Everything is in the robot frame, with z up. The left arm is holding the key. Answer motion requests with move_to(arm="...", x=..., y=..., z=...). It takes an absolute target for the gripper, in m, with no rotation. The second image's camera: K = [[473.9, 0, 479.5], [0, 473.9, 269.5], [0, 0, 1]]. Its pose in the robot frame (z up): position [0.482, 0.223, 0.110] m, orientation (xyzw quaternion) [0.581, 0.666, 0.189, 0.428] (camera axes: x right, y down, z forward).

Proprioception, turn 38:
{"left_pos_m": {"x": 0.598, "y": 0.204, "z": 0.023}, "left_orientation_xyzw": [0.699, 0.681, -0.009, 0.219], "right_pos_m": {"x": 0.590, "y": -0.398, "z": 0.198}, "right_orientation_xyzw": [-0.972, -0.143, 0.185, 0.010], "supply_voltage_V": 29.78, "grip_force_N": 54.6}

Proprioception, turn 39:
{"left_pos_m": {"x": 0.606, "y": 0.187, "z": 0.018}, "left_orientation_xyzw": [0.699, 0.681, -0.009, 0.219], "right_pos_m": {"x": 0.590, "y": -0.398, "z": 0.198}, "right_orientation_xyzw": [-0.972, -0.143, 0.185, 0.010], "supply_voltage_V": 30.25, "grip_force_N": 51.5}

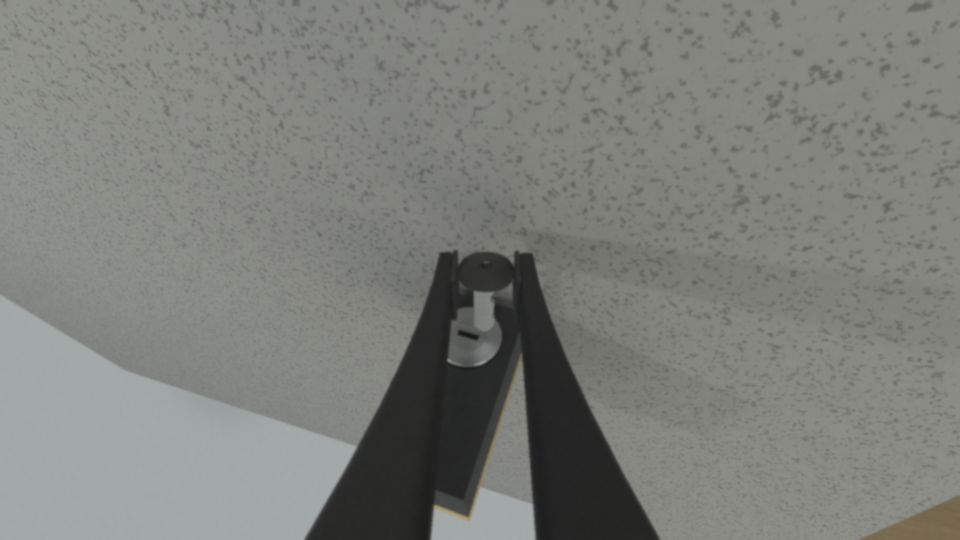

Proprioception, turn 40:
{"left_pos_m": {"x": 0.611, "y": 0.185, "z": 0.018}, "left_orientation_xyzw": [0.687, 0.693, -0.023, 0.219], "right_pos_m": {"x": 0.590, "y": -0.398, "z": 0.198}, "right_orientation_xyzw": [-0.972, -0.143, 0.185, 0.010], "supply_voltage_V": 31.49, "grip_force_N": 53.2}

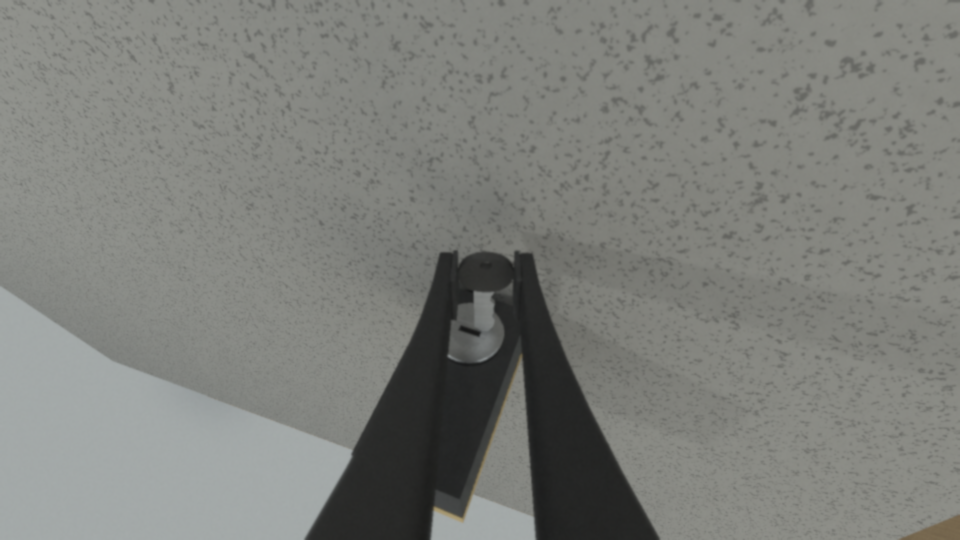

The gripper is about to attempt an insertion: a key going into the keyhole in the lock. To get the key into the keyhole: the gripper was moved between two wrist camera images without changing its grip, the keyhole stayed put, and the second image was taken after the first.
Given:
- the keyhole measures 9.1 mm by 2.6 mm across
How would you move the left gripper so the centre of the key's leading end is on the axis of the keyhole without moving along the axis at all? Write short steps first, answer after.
Now at {"x": 0.611, "y": 0.185, "z": 0.018}
Move by {"x": 0.000, "y": -0.005, "z": 0.003}
x: 0.611 + 0.000 = 0.611
y: 0.185 - 0.005 = 0.180
z: 0.018 + 0.003 = 0.021
Answer: move_to(arm="left", x=0.611, y=0.180, z=0.021)
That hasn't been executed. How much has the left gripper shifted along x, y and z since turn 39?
{"x": 0.005, "y": -0.002, "z": 0.000}
